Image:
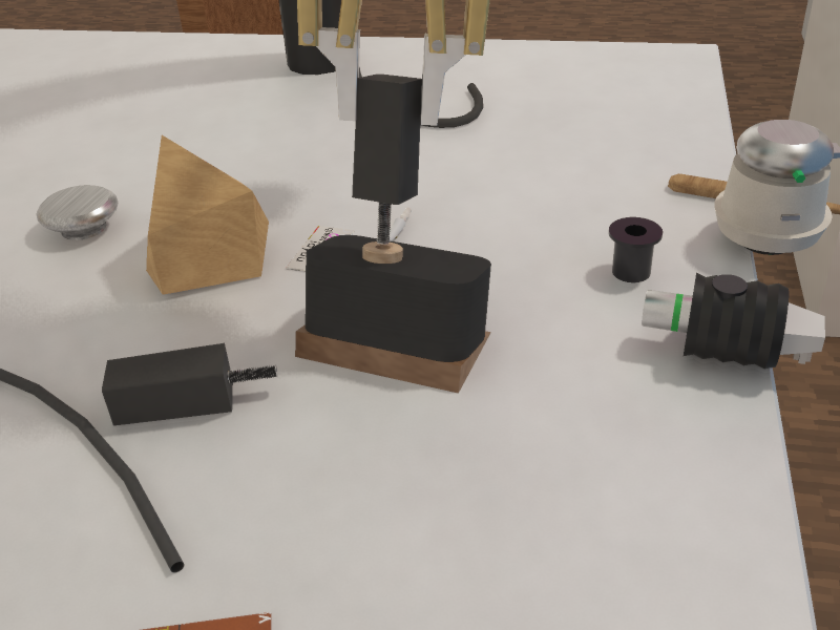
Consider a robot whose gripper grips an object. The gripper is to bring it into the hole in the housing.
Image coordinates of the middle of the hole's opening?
(382, 247)

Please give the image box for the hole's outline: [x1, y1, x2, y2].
[375, 244, 390, 249]

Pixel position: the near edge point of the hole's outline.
(382, 249)

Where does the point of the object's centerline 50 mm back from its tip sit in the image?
(388, 130)

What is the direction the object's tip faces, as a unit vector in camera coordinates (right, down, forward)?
[-0.06, 0.93, 0.37]

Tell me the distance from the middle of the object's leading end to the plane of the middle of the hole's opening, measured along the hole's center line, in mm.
3 mm

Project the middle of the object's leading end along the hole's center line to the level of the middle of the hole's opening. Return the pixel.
(382, 248)

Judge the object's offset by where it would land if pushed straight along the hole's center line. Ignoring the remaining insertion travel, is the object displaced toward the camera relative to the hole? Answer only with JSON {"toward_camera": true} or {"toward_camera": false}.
{"toward_camera": true}

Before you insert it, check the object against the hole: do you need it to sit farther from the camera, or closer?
Farther

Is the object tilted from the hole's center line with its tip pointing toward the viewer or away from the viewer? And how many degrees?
0°

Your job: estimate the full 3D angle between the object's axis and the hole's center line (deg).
0°
